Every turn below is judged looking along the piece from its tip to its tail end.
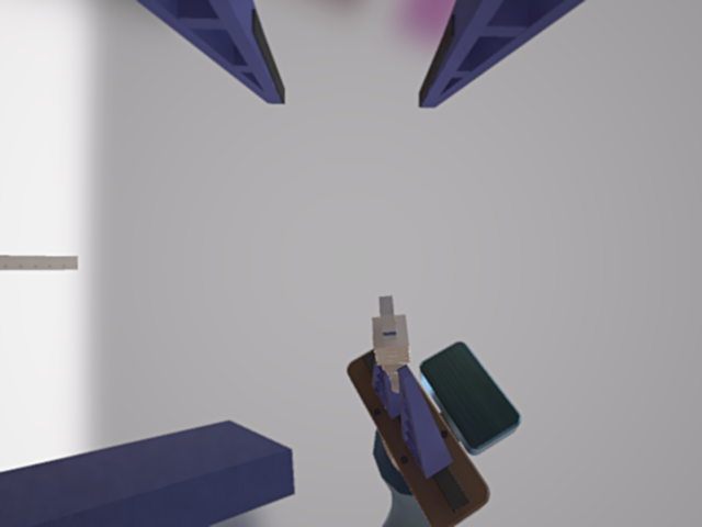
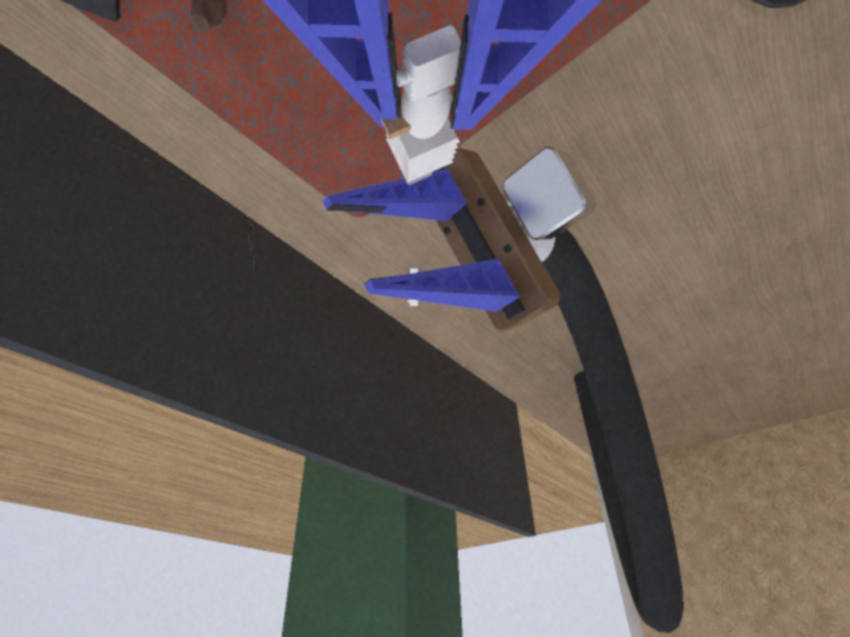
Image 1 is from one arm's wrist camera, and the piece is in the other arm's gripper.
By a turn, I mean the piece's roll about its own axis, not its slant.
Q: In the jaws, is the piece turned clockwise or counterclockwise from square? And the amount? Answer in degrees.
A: Clockwise, 27 degrees
